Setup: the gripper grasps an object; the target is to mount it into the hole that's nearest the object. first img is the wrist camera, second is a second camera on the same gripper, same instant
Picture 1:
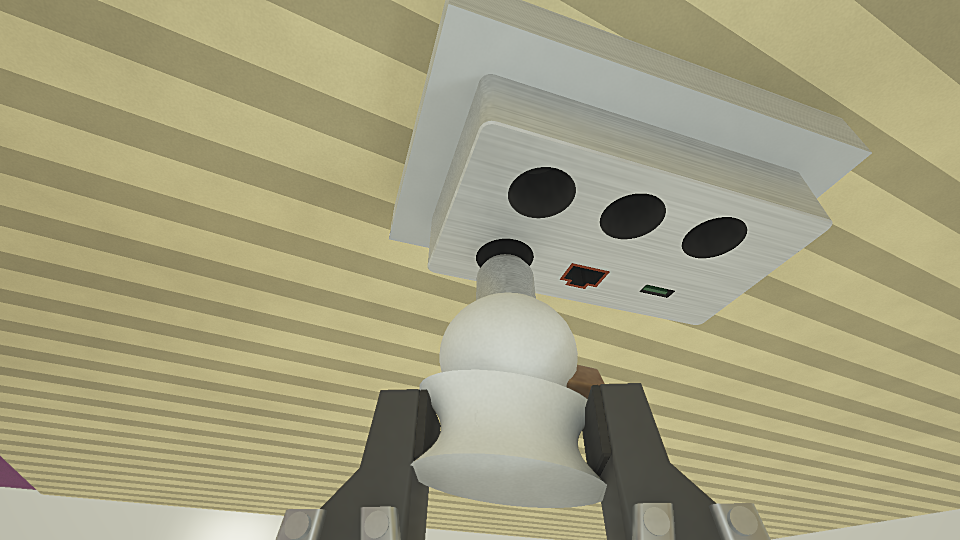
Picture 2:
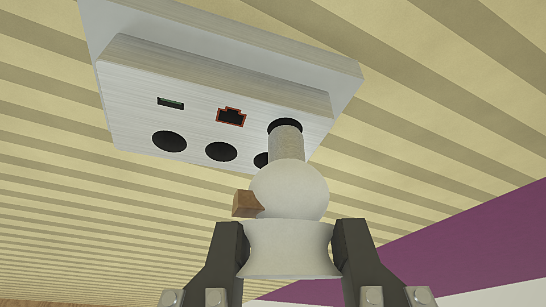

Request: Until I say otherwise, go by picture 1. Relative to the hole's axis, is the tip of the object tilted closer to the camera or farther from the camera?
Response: farther

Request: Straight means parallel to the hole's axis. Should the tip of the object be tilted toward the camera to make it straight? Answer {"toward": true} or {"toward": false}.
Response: {"toward": true}

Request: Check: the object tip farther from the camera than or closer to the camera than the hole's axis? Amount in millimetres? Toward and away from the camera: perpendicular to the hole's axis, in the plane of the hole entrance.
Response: farther, 2.0 mm

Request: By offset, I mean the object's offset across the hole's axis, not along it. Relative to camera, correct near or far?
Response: Near
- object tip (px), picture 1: [504, 271]
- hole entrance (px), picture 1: [504, 258]
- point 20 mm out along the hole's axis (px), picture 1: [506, 308]
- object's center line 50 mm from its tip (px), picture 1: [509, 409]
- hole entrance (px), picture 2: [284, 130]
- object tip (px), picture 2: [285, 133]
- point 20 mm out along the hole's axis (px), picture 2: [286, 160]
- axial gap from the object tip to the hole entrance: 4.1 mm
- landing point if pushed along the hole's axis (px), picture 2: [285, 127]
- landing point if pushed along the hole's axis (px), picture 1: [504, 262]

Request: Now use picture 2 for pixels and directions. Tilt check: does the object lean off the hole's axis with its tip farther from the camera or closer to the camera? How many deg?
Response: closer, 9.2 deg

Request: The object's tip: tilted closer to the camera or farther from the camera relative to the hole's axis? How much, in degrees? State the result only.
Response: closer, 9.2 deg
